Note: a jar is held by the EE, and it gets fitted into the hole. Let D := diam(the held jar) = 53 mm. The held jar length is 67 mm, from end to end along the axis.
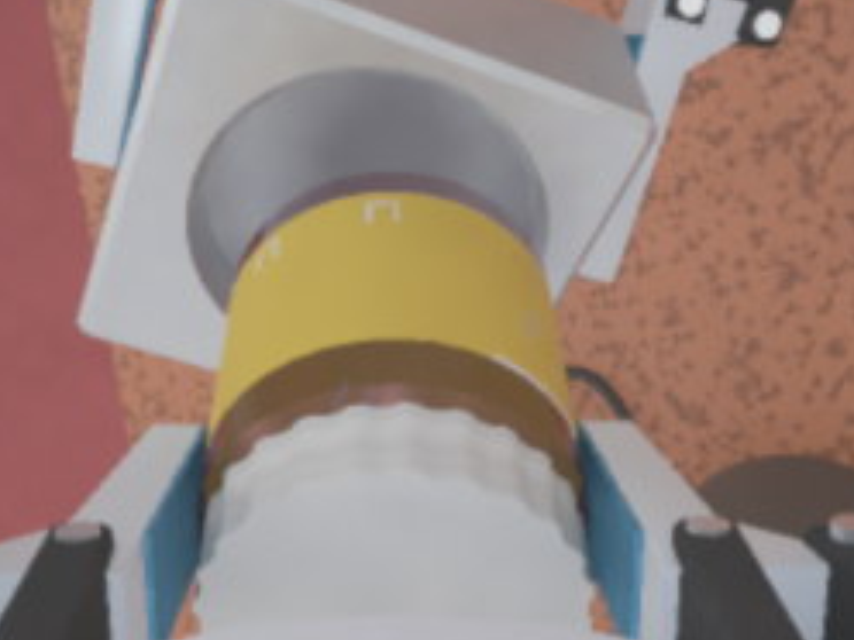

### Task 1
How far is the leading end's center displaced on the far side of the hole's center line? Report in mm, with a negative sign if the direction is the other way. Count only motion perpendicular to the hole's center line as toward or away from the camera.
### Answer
8

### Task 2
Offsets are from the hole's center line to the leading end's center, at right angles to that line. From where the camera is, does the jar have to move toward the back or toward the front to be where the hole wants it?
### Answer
front

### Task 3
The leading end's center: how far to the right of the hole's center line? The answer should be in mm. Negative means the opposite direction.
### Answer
4

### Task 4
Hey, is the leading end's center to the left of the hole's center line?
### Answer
No

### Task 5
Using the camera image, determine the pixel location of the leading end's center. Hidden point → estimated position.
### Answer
(391, 303)

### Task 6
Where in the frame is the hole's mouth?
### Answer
(367, 236)

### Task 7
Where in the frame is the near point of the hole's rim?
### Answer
(367, 78)

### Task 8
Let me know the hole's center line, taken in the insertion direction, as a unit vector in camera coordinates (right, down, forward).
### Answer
[-0.01, -0.65, 0.76]

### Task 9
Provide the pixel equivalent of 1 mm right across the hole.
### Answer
5.9

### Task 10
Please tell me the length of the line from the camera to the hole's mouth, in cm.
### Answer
20.7 cm

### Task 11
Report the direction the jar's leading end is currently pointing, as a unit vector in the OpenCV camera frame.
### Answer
[-0.01, -0.65, 0.76]

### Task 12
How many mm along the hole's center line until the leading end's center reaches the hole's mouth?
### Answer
9 mm

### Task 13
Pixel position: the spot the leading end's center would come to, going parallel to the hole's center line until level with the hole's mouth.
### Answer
(391, 272)
